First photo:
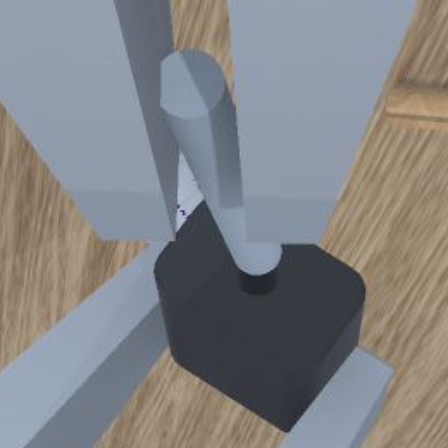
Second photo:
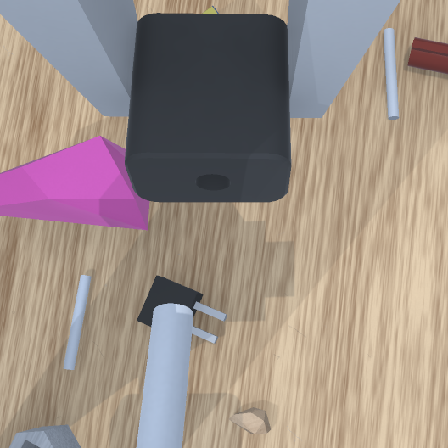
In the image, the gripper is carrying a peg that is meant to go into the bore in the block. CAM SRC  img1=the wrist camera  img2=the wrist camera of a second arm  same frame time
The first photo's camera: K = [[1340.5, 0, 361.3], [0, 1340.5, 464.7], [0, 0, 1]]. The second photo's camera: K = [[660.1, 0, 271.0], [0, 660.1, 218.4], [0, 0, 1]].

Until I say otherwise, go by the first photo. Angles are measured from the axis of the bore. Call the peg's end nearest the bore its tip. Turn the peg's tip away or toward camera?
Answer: toward
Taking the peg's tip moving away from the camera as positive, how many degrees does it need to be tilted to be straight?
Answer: -10.4°
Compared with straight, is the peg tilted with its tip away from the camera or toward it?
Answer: It's tilted with its tip away from the camera.
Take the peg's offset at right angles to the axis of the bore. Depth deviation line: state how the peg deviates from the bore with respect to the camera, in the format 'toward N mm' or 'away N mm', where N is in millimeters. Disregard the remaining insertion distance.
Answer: toward 8 mm
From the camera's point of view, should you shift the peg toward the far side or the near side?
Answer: The far side
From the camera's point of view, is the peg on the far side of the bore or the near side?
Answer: The near side
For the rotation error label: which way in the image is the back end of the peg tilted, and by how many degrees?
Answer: Left, 5.6°
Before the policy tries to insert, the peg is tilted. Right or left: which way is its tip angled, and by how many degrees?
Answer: Right, 5.6 degrees
